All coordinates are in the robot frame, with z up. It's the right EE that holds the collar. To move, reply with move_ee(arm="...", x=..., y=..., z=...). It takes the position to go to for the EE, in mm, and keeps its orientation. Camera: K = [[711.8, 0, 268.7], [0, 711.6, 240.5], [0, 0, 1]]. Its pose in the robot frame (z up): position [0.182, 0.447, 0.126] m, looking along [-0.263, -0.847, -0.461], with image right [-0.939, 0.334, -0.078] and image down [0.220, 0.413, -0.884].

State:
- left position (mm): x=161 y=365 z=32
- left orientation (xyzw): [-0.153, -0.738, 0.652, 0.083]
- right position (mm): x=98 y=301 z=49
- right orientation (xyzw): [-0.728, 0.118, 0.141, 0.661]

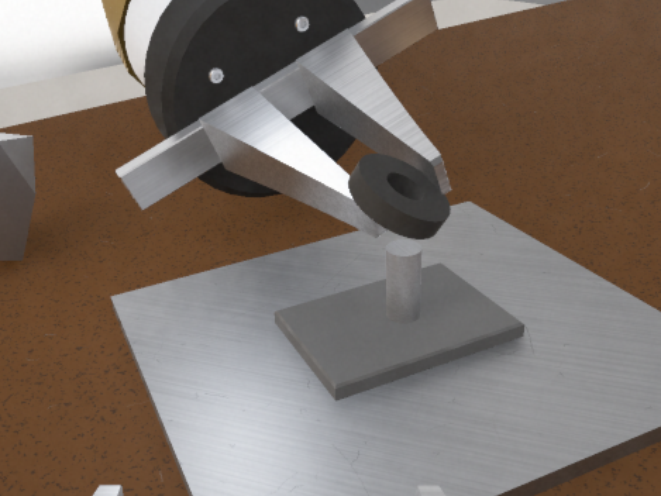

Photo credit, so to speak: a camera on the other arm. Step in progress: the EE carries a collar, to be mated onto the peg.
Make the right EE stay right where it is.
move_ee(arm="right", x=98, y=301, z=49)
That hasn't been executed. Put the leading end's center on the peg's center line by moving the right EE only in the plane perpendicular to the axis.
move_ee(arm="right", x=93, y=298, z=49)
